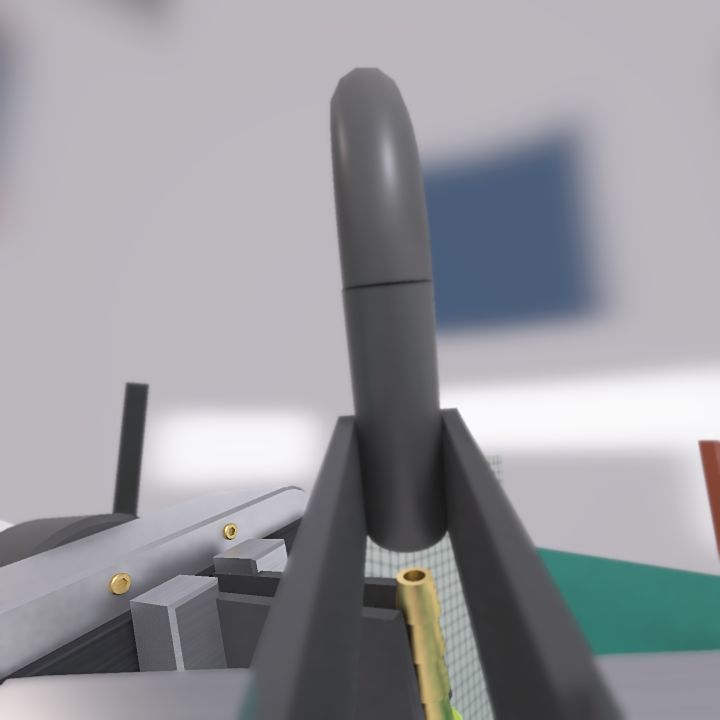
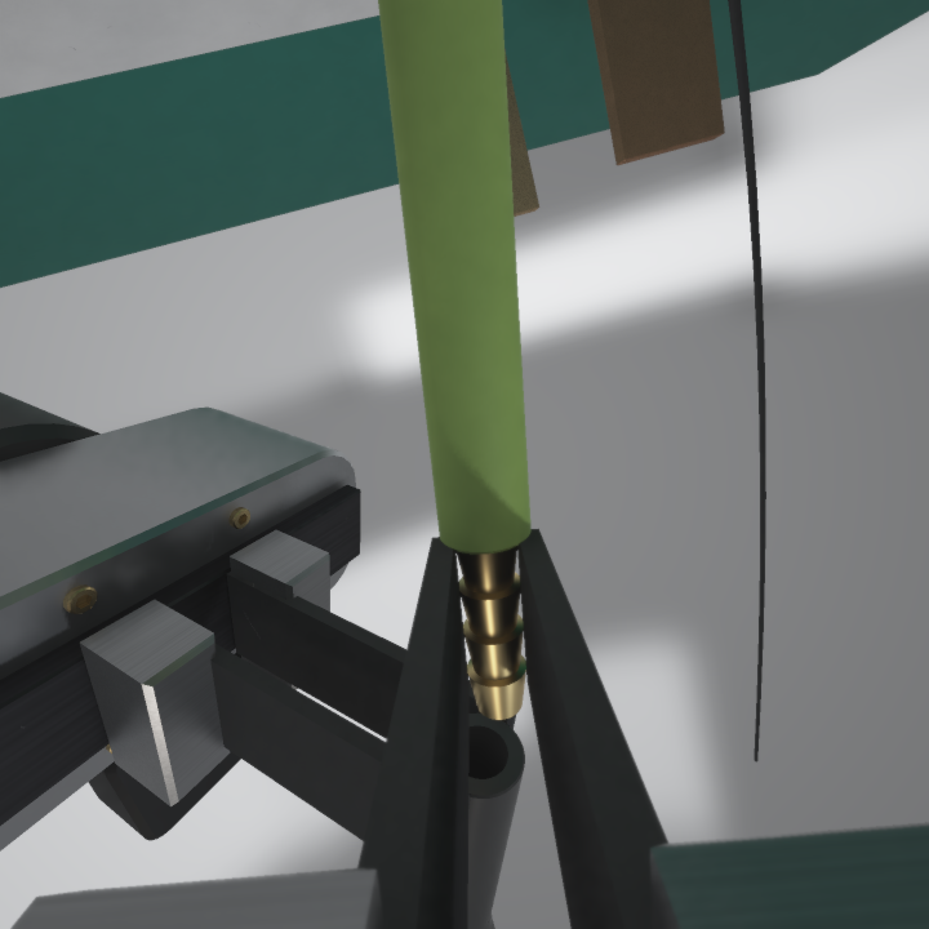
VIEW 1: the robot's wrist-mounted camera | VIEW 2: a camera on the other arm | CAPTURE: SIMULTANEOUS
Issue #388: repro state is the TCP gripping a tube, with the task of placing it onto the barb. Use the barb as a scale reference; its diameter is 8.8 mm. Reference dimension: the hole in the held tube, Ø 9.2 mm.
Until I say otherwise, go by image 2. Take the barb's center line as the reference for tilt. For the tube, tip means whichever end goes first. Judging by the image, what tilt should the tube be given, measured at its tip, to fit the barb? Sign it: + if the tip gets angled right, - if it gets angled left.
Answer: -10.5°

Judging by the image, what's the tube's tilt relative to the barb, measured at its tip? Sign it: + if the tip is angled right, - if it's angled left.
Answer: 10.5°

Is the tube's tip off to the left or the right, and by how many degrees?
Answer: The right, 10.5°

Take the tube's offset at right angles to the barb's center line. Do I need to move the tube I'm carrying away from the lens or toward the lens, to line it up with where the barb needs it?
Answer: I need to move it toward the lens.

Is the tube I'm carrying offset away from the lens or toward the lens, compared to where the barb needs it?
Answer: It's offset away from the lens.

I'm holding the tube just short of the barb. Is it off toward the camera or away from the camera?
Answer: It's off away from the camera.

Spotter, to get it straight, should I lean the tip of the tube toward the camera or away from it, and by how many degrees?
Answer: Away from the camera, 8.4°

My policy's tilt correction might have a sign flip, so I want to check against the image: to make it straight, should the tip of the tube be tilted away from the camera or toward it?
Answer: The tip should be tilted away from the camera.

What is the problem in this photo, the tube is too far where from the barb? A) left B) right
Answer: A

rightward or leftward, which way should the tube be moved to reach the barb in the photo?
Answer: rightward

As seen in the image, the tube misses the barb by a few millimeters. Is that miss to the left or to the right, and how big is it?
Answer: To the left, 3.8 mm
